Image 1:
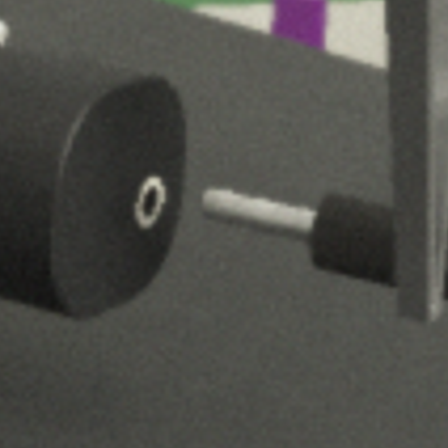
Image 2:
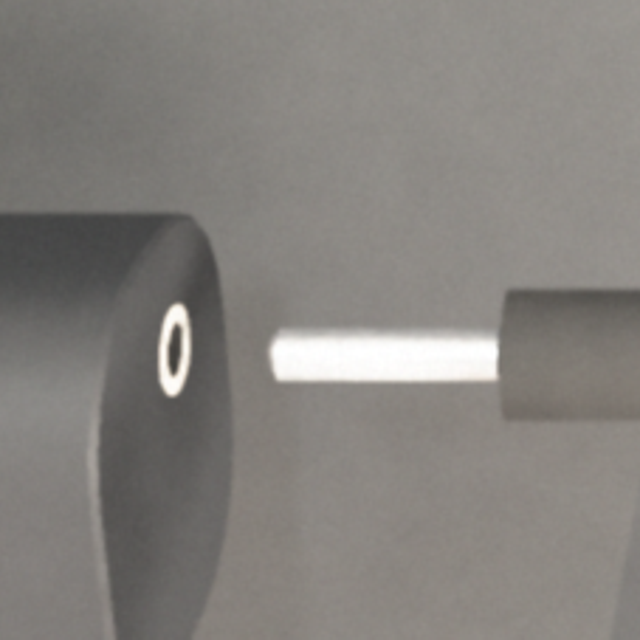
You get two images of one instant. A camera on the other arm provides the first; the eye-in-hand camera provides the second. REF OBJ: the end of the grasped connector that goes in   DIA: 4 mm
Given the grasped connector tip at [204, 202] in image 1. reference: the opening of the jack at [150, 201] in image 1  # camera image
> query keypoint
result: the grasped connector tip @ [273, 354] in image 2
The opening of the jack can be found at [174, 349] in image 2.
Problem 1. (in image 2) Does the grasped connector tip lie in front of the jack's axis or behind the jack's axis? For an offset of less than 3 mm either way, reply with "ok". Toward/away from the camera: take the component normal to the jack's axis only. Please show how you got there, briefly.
Image 2: tip at [273, 354], jack at [174, 349]
Image 1: tip at [204, 202], jack at [150, 201]
Let g be the gap along the axis, d the offset away from image 2's camera, and s the offset downward in image 2
s ≈ 0.4 mm
In image 2 it looks 7.3 mm out along the axis: 0.96 g + 0.3 d = 7.3
In image 1 it looks -1.6 mm across the axis (down is positive): 0.98 d - 0.21 s = -1.6
Solving: g = 8.1 mm, d = -1.5 mm
Answer: ok
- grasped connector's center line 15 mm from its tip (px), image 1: [305, 225]
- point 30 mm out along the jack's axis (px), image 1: [351, 249]
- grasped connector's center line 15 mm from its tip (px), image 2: [468, 354]
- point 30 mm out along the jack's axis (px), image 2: [559, 349]
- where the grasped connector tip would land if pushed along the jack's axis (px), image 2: [168, 354]
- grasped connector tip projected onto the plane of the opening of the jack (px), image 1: [152, 190]
